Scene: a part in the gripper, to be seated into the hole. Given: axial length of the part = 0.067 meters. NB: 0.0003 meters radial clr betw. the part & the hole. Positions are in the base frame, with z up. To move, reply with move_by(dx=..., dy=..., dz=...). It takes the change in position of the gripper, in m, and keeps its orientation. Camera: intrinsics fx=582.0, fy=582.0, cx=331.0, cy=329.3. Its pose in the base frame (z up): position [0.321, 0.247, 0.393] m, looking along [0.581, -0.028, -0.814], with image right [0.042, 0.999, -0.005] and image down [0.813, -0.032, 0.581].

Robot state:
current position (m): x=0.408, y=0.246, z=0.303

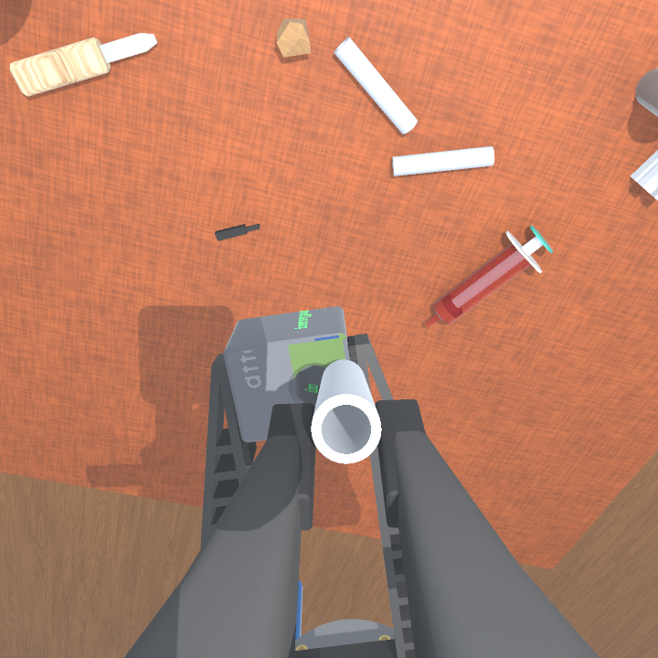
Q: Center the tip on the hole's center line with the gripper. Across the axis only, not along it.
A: move_by(dx=0.004, dy=-0.009, dz=0.001)
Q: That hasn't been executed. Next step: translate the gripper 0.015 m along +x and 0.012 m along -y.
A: move_by(dx=0.015, dy=-0.012, dz=0.000)
